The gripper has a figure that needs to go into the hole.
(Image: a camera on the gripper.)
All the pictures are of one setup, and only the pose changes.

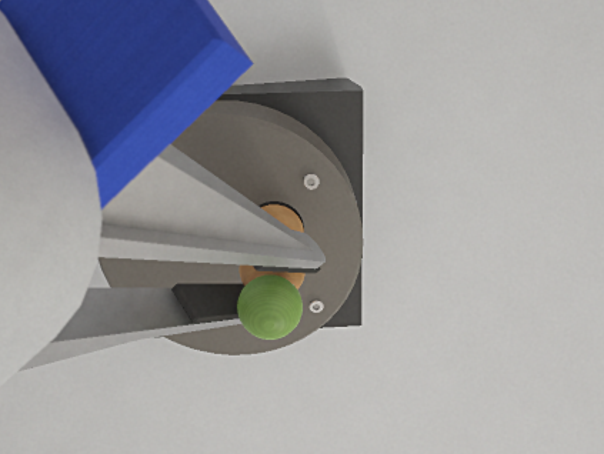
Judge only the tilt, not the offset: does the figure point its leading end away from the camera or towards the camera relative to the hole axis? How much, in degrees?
1° towards
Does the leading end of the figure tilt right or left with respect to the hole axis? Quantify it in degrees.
1° right
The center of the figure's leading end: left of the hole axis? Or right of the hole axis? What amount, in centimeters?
0.0 cm
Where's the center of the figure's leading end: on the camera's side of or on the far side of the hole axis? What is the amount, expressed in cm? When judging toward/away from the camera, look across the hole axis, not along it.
0.0 cm
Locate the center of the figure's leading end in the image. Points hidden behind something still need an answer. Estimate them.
[274, 230]
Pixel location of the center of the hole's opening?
[274, 228]

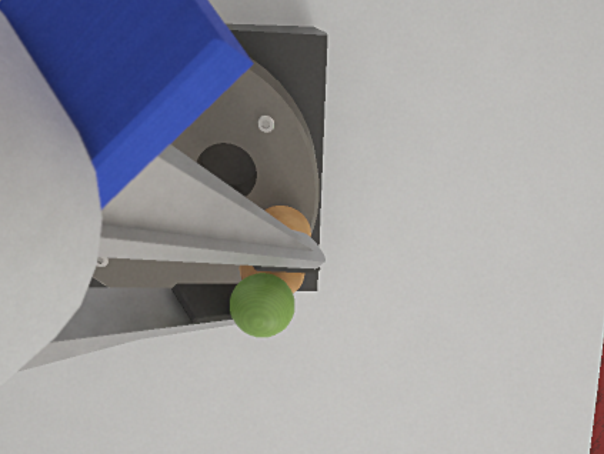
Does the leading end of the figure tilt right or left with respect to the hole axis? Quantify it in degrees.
6° right
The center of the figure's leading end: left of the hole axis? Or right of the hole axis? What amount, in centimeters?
1.8 cm right
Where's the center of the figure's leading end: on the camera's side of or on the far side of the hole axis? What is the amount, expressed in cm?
1.4 cm to the far side
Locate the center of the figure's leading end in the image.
[282, 231]
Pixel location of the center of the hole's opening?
[226, 173]

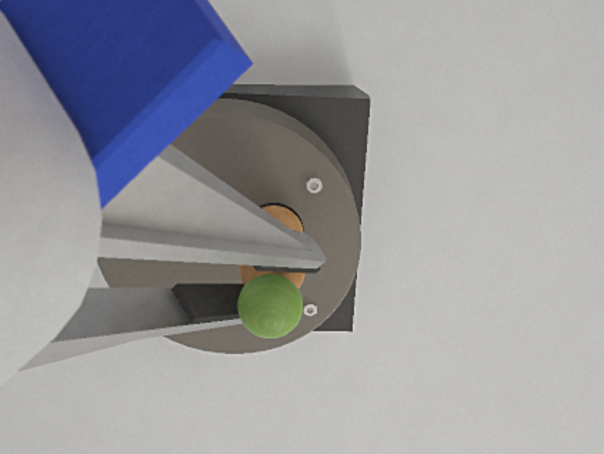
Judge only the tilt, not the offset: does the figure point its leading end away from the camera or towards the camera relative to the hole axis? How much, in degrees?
0°
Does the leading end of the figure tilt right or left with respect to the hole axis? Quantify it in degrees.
0°
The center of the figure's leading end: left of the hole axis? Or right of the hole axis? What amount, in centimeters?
0.0 cm
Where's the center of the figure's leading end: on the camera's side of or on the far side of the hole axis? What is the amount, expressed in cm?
0.0 cm
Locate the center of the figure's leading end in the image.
[274, 232]
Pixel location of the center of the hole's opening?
[274, 229]

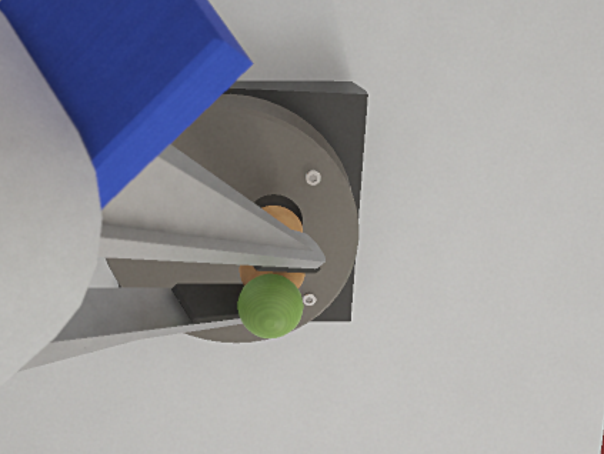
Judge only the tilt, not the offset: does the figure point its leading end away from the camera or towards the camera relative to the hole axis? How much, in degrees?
0°
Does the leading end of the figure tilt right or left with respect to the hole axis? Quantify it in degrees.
0°
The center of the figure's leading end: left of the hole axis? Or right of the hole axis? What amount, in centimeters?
0.0 cm
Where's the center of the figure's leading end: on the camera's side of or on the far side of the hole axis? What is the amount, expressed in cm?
0.0 cm
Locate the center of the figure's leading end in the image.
[274, 231]
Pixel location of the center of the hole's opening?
[274, 220]

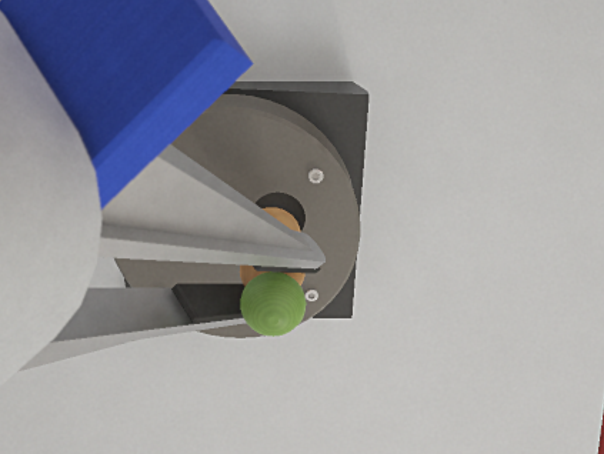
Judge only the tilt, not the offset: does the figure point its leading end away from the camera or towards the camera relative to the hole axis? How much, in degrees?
2° away
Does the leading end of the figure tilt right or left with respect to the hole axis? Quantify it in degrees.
2° left
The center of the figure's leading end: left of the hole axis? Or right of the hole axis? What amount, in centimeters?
0.2 cm left
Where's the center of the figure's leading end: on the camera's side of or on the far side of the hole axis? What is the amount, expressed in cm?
0.0 cm
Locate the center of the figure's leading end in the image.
[271, 234]
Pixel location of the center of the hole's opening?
[278, 218]

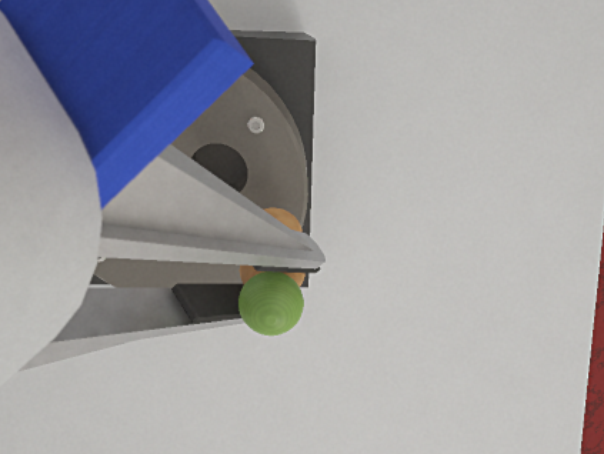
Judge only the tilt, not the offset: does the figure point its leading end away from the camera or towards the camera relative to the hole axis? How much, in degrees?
2° away
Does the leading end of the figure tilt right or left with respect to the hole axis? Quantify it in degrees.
0°
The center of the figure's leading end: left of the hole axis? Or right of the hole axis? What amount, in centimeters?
1.9 cm right
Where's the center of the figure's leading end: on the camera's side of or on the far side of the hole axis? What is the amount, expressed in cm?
1.2 cm to the far side
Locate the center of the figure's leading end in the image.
[273, 234]
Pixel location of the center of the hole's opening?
[218, 172]
